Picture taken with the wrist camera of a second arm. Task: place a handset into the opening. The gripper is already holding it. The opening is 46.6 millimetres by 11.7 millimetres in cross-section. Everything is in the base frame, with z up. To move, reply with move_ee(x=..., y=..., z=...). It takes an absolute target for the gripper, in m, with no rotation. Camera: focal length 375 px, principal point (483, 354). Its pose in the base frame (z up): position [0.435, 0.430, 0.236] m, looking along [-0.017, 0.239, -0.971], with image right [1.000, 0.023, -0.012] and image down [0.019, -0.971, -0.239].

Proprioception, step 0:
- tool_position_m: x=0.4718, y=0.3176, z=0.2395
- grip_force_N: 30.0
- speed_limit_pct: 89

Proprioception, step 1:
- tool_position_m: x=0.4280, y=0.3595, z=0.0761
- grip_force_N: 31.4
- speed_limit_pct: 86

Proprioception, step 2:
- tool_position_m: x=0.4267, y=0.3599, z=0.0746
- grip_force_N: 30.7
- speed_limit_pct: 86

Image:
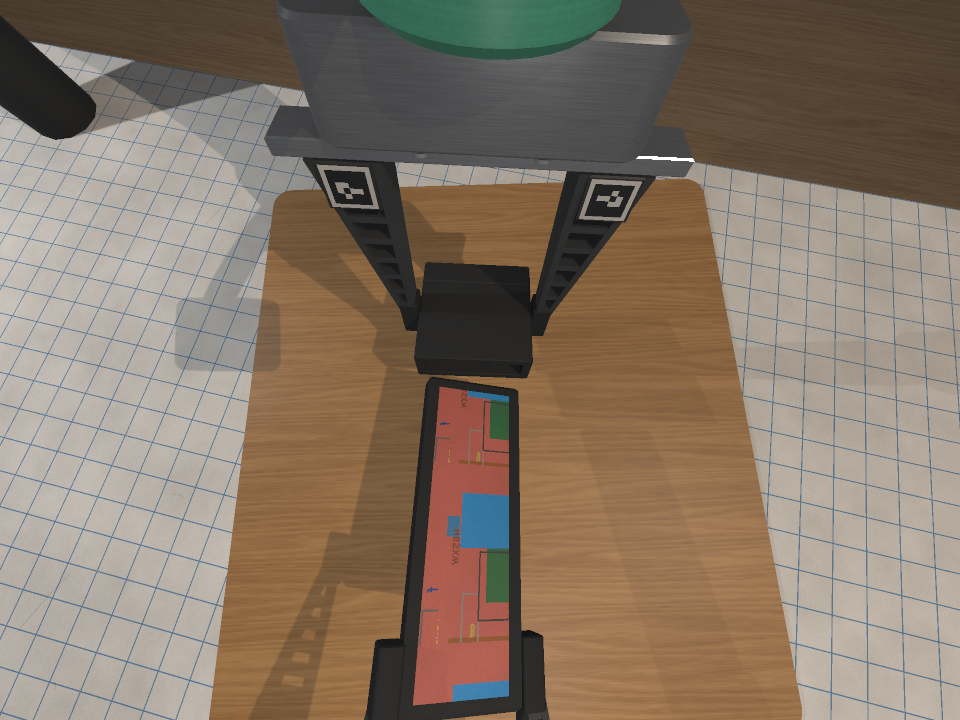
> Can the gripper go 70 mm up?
move_ee(x=0.4267, y=0.3599, z=0.1446)
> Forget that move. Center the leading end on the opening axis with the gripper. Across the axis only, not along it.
move_ee(x=0.4271, y=0.3618, z=0.0832)
